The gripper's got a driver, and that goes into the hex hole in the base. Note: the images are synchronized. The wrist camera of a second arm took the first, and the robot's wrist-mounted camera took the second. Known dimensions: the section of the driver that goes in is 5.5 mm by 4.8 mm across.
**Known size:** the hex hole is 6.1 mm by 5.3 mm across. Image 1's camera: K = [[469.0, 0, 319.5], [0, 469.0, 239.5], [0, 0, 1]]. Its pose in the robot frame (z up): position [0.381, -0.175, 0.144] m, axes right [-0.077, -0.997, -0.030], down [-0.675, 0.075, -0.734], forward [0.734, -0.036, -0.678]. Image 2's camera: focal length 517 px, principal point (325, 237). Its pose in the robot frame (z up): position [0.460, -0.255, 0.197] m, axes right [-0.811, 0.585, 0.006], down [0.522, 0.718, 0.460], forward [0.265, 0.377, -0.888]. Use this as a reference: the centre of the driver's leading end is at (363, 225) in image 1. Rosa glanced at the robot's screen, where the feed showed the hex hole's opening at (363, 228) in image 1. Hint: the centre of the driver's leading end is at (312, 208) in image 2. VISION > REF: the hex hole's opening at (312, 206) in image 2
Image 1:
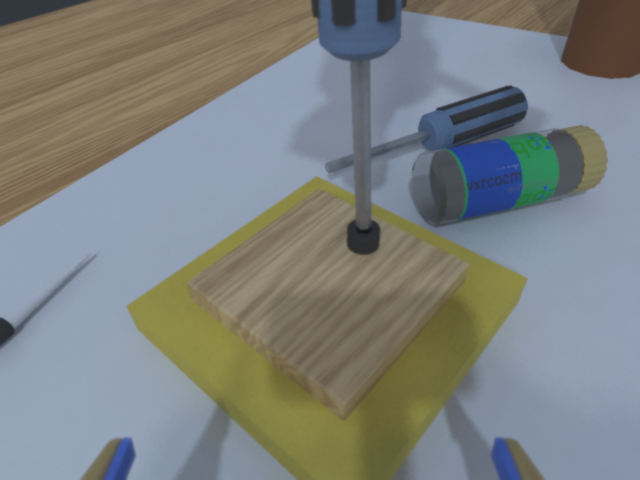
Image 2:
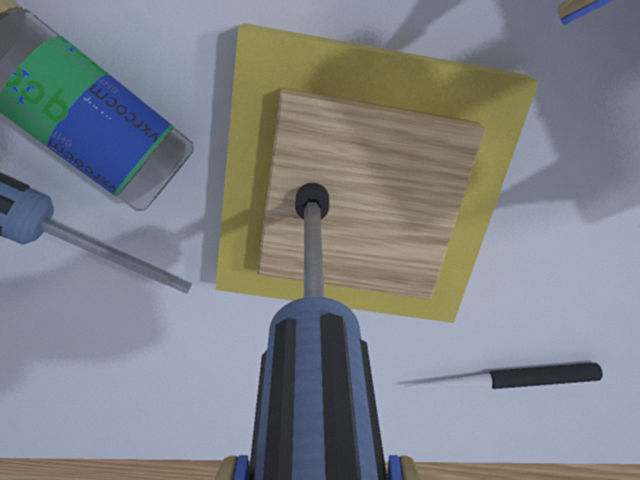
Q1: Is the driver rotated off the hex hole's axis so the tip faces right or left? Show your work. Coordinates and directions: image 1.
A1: Tip at (363, 225)
50 mm back along its center line: (360, 93)
If it were straight, that would be at (369, 93)
The difference has a component of 8.6 px left
At about 3.51 px/mm, that's 8.6 / 3.51 = 2.5 mm
Its tail end leans asin(2.5 / 50) = 3° that way, so its tip points right
Final answer: Right
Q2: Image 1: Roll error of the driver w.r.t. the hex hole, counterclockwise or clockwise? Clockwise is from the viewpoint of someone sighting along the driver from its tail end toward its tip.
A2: Counterclockwise
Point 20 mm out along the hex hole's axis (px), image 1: (365, 182)
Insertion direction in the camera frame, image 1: [0.03, 0.73, 0.68]
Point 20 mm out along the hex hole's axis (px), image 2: (311, 232)
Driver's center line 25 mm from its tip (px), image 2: (312, 245)
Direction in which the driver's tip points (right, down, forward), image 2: [-0.03, -0.50, 0.87]
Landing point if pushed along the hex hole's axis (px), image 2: (312, 206)
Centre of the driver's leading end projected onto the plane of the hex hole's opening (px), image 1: (363, 228)
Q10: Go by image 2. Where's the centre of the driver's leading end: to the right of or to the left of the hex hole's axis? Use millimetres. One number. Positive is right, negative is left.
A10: 0.1
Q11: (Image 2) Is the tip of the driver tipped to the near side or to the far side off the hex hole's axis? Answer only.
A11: Near side
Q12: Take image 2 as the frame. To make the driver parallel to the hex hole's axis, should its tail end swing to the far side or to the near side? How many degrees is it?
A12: 2 deg to the near side
